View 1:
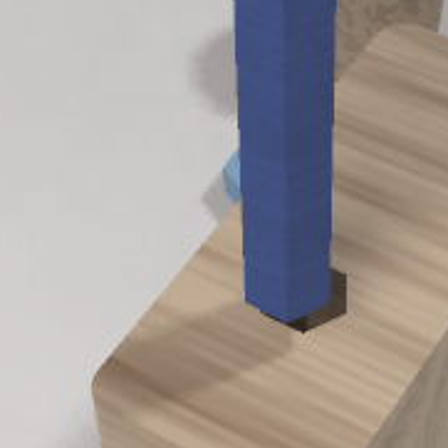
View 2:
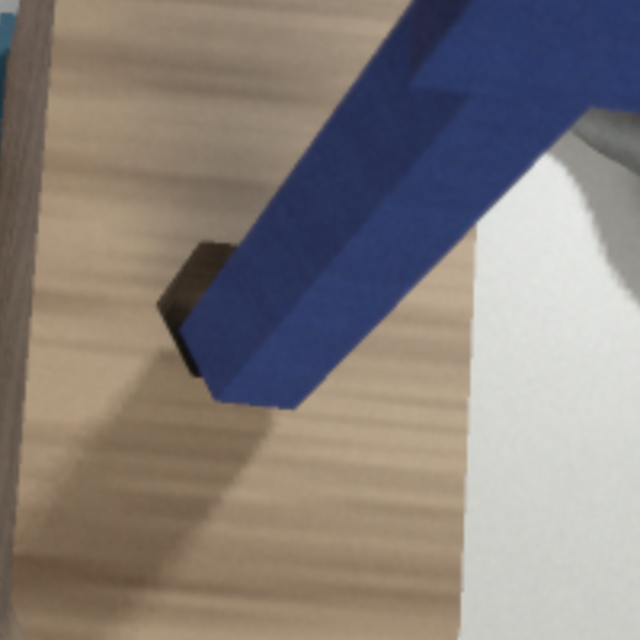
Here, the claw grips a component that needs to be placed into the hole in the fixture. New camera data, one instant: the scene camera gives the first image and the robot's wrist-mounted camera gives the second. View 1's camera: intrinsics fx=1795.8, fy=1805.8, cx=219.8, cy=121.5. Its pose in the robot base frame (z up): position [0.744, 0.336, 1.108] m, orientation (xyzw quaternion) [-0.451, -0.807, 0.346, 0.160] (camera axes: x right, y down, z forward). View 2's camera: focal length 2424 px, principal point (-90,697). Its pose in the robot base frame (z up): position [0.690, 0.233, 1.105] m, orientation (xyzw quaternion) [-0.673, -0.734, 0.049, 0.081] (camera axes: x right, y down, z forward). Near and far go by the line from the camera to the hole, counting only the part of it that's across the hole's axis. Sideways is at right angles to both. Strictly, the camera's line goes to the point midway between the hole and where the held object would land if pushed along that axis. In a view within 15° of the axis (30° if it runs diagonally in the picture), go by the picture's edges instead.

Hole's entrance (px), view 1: (303,293)
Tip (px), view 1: (287,285)
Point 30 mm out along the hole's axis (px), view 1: (298,119)
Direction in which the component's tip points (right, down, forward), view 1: [0.03, 0.66, 0.75]
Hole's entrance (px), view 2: (236,312)
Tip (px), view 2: (257,339)
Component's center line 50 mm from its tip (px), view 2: (495,52)
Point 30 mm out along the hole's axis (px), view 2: (327,147)
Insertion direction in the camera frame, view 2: [-0.05, 0.18, 0.98]
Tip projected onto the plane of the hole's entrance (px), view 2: (240,368)
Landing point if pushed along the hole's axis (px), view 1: (289,319)
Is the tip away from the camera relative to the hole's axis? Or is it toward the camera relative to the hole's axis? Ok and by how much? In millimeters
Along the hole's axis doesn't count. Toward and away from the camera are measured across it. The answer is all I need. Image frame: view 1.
Toward, 3.9 mm
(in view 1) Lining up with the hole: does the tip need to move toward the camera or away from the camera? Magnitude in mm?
Away, 3.9 mm
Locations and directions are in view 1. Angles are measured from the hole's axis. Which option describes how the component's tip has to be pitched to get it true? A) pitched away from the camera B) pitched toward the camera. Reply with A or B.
B
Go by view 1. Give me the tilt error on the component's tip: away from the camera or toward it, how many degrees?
Away from the camera, 3°
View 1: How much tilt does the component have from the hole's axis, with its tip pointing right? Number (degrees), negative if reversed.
-1
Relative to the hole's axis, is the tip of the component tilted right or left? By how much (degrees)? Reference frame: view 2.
Left, 3 degrees
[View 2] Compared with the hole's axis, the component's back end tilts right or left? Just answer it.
Right
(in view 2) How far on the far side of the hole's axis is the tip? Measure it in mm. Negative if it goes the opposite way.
-3.6
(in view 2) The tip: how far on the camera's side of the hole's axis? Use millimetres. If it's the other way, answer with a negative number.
3.6
